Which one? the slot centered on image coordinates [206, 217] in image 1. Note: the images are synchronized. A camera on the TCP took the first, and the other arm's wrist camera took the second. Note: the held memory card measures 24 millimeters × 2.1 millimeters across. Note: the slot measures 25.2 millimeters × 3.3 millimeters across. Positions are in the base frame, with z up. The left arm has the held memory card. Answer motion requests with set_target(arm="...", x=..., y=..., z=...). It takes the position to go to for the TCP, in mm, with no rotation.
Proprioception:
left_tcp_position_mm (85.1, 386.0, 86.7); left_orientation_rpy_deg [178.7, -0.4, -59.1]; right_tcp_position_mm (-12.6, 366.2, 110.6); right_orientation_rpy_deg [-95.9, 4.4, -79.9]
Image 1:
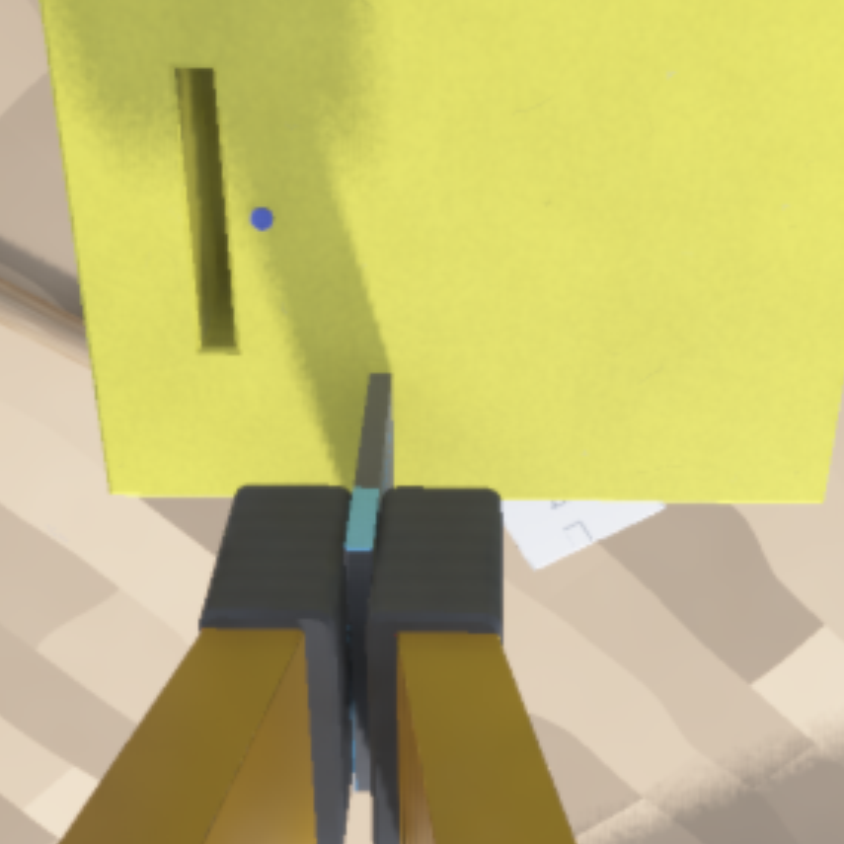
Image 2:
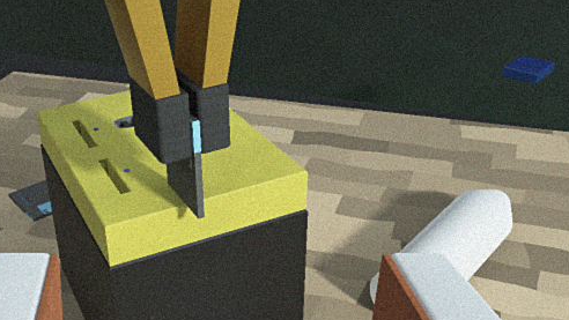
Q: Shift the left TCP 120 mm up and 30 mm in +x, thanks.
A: set_target(arm="left", x=115.1, y=386.0, z=206.7)
